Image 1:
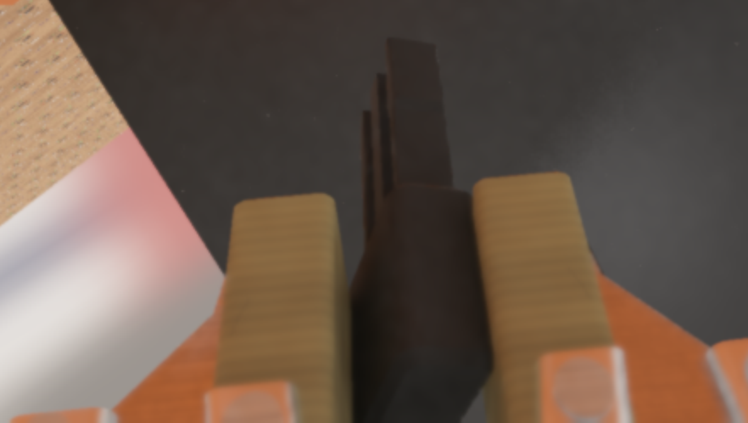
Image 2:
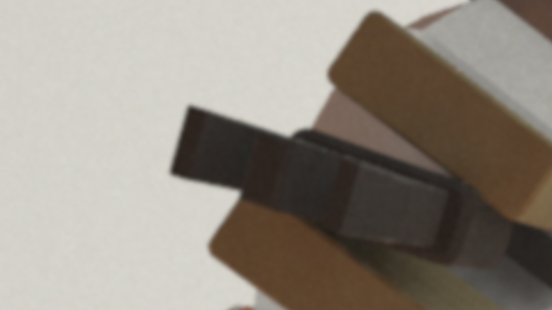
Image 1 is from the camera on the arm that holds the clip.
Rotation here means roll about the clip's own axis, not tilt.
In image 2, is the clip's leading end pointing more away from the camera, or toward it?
toward

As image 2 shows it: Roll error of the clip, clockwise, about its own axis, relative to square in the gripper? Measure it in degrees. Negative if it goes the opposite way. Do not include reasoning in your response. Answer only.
-18

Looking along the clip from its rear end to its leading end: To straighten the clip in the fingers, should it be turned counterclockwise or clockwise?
counterclockwise

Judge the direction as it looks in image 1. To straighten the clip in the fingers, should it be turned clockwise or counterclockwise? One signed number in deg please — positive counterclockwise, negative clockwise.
+18

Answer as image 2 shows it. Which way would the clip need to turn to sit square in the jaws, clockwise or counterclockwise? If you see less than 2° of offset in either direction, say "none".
clockwise
